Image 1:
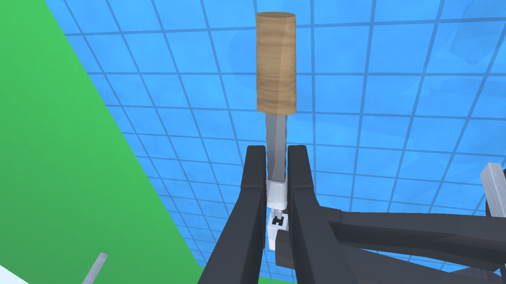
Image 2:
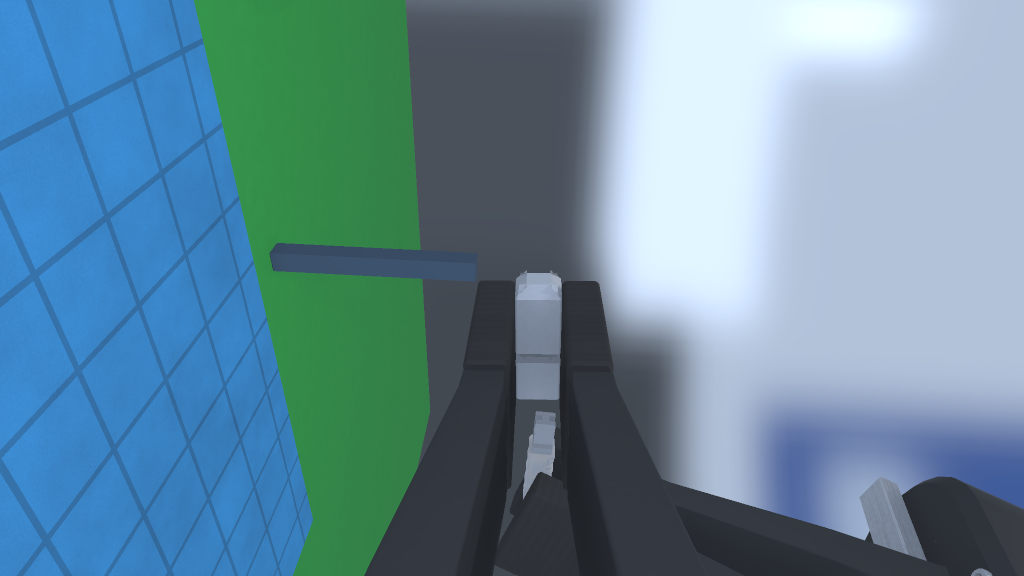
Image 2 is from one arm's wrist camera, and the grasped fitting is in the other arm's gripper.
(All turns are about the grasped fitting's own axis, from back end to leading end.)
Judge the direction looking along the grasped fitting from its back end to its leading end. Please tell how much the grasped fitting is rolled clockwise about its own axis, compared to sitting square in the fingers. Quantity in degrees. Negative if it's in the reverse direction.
11

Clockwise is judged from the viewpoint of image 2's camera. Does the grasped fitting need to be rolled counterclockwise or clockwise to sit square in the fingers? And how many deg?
Clockwise, 11°

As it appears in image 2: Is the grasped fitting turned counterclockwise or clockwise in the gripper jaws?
Counterclockwise

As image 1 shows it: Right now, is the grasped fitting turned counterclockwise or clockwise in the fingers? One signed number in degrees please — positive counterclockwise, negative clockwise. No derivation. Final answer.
-11

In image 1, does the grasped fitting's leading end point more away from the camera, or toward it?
Away
